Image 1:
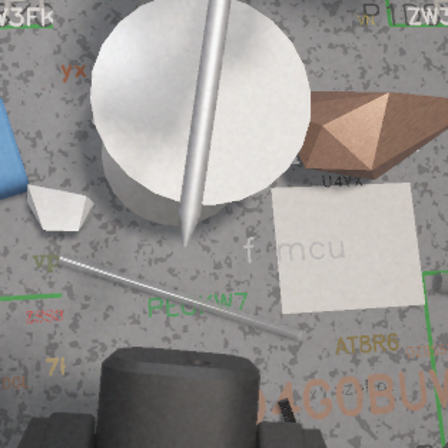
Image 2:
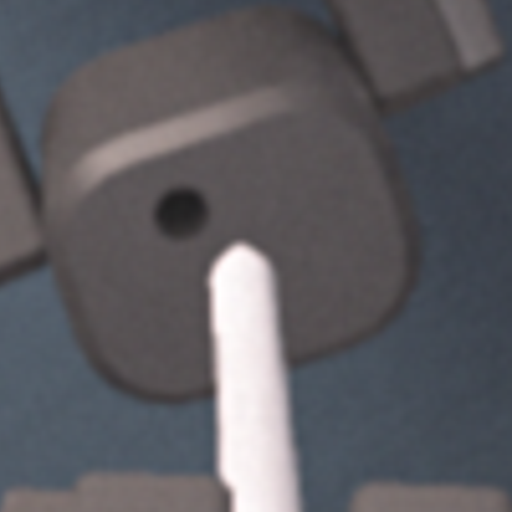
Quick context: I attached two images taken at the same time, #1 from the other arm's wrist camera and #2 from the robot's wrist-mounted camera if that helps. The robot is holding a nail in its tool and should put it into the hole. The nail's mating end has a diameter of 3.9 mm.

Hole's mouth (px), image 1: (198, 362)
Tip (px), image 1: (184, 246)
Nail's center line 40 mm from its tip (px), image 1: (217, 17)
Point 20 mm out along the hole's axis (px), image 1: (207, 245)
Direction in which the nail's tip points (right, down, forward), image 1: [-0.14, 0.99, -0.06]
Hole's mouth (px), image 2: (181, 213)
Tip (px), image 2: (240, 249)
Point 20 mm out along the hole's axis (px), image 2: (202, 310)
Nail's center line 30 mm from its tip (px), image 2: (256, 436)
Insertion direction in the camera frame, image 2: [-0.13, -0.13, 0.98]
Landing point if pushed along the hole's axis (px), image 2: (216, 160)
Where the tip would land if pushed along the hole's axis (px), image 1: (175, 363)

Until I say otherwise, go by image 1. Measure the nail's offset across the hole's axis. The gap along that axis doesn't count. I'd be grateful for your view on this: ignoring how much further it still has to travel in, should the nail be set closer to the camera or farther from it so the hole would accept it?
farther

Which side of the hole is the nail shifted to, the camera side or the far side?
The camera side, 2.8 mm.

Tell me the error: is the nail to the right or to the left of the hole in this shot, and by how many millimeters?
To the left, 3.9 millimeters

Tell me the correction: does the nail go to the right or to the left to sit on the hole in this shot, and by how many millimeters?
To the right, 3.9 millimeters

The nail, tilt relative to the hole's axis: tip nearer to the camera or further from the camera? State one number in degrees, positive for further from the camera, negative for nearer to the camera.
+1

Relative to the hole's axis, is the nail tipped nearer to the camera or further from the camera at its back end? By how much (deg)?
Nearer, 1°

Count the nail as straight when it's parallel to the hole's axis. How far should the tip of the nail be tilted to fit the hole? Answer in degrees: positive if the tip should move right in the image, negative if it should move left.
+4°

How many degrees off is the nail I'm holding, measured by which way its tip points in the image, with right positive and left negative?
-4°
